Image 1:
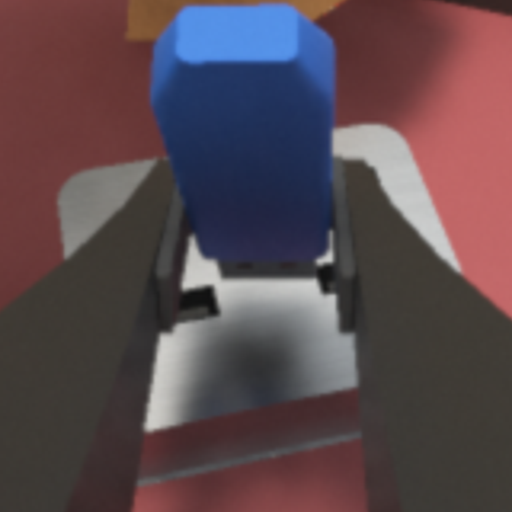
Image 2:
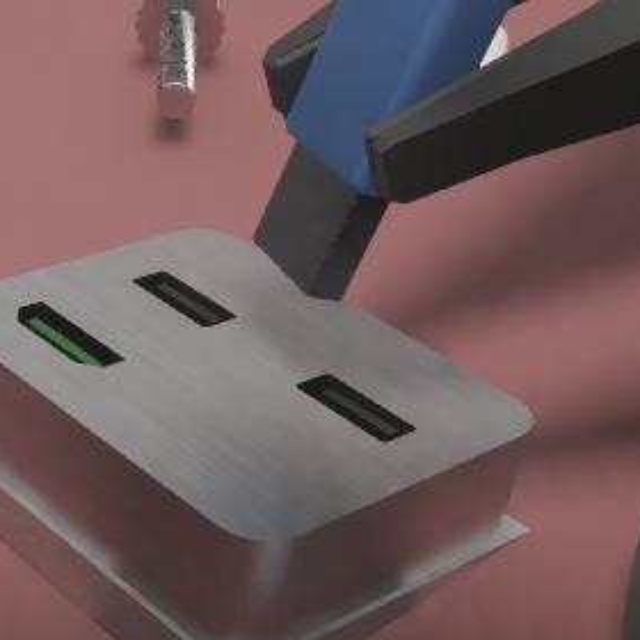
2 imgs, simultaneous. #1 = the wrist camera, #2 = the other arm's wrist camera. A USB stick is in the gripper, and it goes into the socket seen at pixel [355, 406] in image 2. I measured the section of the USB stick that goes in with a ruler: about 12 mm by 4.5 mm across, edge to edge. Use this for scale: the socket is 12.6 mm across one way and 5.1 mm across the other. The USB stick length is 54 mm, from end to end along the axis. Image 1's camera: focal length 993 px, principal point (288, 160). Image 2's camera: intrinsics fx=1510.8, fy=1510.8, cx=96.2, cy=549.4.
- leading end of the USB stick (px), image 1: (268, 263)
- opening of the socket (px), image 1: (170, 308)
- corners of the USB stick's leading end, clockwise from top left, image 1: (221, 246), (316, 246), (316, 280), (220, 280)
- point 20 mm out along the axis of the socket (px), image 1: (160, 216)
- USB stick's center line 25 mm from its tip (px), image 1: (257, 183)
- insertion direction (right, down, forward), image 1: [-0.03, 0.65, 0.76]
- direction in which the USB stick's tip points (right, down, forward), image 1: [0.03, 0.42, 0.91]
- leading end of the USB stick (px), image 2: (294, 270)
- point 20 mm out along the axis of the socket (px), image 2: (396, 224)
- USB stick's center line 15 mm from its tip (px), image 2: (358, 136)
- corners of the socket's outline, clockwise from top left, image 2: (293, 385), (327, 372), (418, 429), (384, 443)
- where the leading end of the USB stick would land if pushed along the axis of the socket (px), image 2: (280, 347)
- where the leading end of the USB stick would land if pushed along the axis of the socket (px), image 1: (267, 302)
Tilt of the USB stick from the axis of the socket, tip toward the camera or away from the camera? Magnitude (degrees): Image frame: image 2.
7° toward
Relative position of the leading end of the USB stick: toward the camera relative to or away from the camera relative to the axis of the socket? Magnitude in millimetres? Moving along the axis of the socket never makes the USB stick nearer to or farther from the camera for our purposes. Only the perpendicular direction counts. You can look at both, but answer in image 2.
9.3 mm away
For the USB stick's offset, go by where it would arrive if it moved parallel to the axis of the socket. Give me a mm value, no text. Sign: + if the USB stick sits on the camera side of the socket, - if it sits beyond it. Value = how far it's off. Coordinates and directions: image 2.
-9.3
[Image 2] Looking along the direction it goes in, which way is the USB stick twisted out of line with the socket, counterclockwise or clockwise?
It's twisted 14° clockwise out of line.
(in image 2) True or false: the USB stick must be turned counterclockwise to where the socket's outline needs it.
True
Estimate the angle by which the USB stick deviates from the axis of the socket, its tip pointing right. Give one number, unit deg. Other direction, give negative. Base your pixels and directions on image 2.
-14
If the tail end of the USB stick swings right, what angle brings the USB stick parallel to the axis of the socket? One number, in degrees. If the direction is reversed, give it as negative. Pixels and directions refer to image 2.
-14
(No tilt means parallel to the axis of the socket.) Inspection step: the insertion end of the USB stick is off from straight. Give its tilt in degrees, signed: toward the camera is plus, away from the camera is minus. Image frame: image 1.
-15°
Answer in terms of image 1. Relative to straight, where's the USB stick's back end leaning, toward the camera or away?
It's leaning toward the camera.
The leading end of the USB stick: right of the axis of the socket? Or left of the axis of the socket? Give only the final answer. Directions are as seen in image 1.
right
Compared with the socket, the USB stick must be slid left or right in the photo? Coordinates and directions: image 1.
Left
